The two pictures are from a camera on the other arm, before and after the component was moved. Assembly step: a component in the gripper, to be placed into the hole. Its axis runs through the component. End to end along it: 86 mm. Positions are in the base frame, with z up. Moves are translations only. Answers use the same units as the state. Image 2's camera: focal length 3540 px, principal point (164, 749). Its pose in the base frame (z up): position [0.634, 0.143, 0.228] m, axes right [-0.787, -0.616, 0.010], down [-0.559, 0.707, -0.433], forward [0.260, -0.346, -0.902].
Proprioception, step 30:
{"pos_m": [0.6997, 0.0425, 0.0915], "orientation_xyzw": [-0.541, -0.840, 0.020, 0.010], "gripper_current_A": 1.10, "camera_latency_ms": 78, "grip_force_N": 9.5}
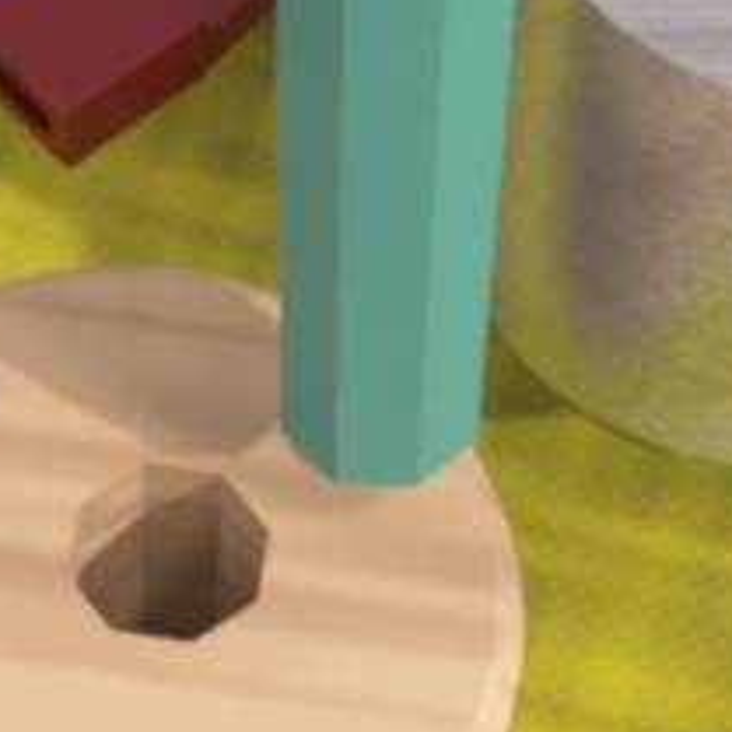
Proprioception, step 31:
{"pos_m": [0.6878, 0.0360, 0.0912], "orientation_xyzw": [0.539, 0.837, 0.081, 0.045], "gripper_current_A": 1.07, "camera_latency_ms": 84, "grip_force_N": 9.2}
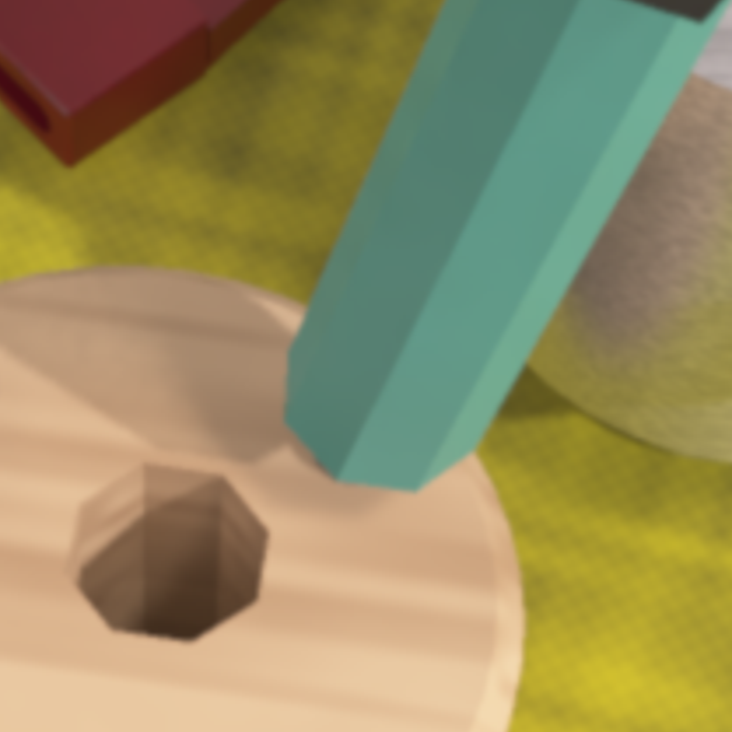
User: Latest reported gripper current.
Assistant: 1.07 A
